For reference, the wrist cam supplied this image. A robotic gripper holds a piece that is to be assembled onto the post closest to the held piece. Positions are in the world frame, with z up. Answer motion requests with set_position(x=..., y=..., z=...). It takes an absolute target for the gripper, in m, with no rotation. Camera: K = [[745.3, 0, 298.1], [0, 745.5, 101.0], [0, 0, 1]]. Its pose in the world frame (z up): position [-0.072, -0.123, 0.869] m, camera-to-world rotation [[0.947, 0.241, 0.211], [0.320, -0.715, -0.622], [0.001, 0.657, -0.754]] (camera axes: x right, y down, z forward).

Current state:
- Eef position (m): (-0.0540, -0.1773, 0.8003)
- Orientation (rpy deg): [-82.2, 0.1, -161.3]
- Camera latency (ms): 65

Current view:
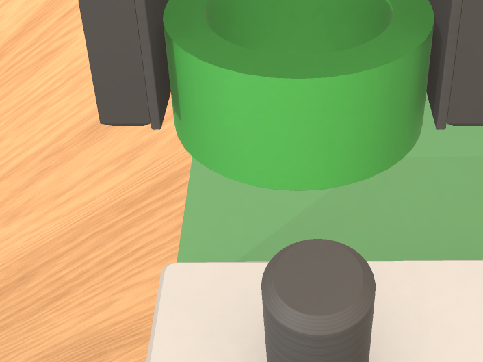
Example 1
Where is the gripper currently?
(-0.0540, -0.1773, 0.8003)
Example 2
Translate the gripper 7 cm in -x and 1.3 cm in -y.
set_position(x=-0.1240, y=-0.1903, z=0.8003)
